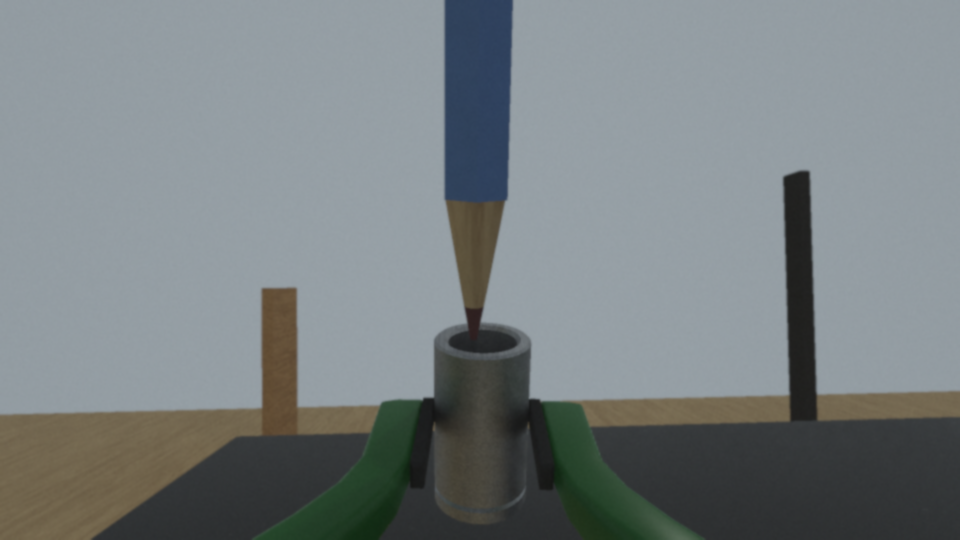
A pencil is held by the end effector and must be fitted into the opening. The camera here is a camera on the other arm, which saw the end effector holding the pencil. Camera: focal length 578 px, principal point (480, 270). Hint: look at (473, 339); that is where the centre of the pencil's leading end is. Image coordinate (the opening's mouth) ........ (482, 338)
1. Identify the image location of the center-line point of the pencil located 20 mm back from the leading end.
(475, 216)
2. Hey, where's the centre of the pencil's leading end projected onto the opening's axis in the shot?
(482, 337)
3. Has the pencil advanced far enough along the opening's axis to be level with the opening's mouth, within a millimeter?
Yes
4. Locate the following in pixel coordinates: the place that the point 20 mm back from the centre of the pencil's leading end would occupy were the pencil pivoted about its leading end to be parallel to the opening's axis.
(475, 216)
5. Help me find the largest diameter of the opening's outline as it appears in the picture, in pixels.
69
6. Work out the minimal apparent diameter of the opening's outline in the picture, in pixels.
25
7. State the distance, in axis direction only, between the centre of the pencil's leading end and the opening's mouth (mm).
0
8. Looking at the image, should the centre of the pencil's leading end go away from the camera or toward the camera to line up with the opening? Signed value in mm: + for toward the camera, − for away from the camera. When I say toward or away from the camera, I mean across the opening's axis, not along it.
-1
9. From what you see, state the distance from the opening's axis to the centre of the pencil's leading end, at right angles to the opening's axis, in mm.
2
